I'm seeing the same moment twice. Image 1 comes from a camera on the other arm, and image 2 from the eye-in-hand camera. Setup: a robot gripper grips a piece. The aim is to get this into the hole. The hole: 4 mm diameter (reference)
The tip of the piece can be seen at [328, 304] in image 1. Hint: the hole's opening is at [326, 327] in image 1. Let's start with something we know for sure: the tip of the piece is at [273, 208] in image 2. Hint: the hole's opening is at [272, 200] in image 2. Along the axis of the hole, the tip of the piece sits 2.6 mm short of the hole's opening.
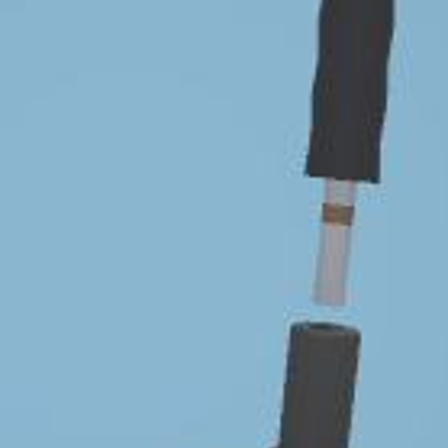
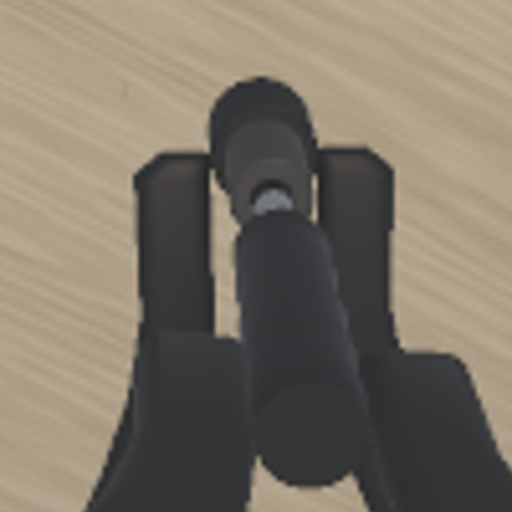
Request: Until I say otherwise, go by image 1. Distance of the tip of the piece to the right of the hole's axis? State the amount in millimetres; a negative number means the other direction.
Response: 0.0
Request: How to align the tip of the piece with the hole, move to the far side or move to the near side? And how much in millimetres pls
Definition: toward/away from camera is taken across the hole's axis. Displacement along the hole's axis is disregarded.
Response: 0.0 mm
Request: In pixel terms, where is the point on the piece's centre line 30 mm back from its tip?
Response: [355, 34]
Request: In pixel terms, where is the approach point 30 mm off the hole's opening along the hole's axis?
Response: [353, 58]
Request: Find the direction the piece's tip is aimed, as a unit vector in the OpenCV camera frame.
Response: [-0.09, 0.98, 0.20]
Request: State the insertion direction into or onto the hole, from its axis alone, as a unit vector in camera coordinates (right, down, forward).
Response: [-0.09, 0.98, 0.20]
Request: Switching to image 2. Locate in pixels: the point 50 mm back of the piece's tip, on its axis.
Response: [308, 419]
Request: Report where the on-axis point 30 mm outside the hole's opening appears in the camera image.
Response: [290, 308]
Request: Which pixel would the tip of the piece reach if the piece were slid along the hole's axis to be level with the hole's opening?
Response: [272, 200]
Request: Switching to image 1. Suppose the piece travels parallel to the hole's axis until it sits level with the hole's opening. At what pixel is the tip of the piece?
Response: [326, 327]
